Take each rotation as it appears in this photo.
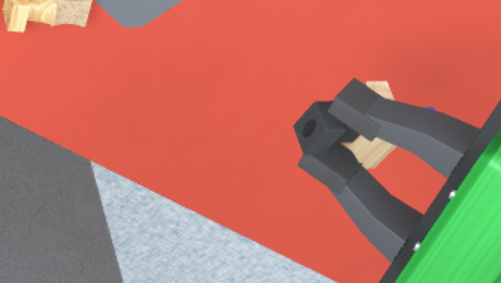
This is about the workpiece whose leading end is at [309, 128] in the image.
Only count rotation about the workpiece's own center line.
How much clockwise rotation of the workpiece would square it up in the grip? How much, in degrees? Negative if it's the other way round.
-13

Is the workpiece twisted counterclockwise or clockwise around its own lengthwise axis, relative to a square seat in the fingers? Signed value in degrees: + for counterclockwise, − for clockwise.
-13
